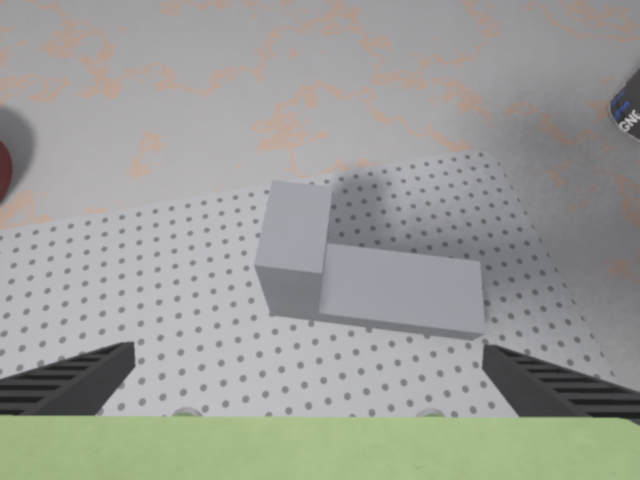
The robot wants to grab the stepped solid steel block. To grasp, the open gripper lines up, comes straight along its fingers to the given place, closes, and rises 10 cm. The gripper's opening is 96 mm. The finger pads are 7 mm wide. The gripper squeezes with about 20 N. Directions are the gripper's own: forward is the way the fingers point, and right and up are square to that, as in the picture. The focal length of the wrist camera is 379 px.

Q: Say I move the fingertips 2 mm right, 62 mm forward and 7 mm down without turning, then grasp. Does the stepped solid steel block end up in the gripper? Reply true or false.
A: false

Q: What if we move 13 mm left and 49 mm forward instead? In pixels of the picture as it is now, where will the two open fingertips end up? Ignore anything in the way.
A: (159, 299) and (398, 302)

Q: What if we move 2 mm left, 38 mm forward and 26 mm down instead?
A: (178, 374) and (429, 376)
